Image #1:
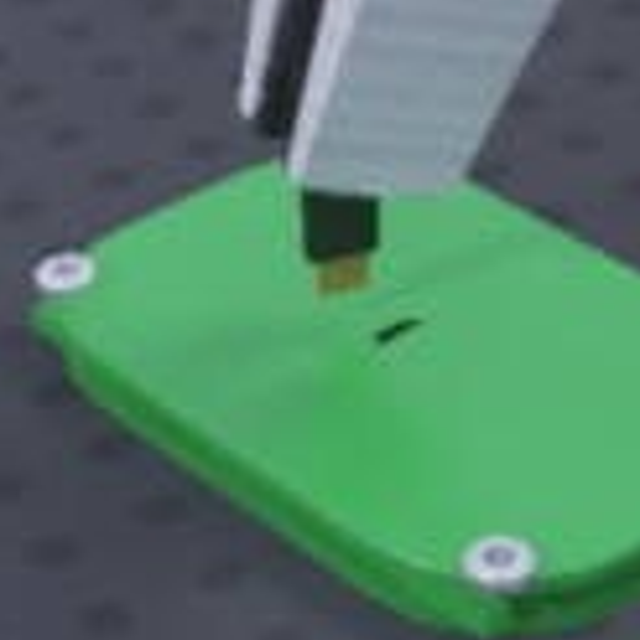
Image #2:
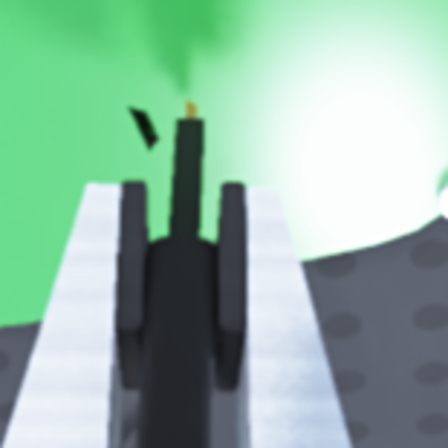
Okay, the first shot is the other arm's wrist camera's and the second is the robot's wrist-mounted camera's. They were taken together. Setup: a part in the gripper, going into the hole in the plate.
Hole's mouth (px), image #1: [396, 330]
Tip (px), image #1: [341, 289]
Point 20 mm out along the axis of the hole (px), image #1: [391, 160]
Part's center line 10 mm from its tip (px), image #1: [340, 207]
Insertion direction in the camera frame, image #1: [0.09, 0.74, 0.66]
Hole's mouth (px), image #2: [145, 127]
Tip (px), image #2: [191, 117]
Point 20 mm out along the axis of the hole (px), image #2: [138, 256]
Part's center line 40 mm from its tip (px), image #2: [174, 428]
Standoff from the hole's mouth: 3.2 mm
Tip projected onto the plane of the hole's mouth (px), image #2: [191, 98]
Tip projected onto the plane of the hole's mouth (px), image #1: [342, 315]
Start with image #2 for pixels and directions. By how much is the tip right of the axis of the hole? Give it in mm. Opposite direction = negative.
4.8
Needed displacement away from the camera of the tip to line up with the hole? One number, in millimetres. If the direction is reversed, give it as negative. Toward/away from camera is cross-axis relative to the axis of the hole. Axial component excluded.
4.2
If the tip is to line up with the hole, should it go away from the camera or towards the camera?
Away
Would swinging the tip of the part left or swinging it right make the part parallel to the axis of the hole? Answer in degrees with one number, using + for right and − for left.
-1.5
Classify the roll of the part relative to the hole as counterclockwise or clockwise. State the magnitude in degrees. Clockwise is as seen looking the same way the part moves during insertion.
Clockwise, 20.0 deg
